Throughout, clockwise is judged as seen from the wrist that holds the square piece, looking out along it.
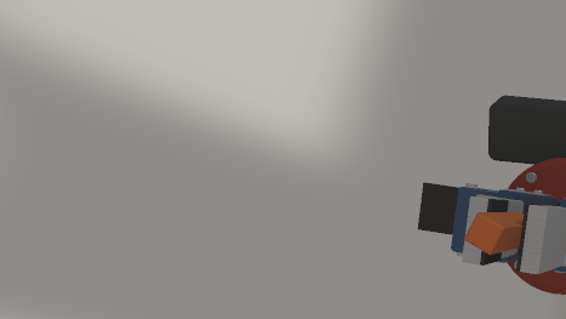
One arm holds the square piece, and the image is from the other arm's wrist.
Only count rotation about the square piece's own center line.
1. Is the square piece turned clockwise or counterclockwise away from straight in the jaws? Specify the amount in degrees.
counterclockwise, 21°

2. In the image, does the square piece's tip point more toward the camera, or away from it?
toward
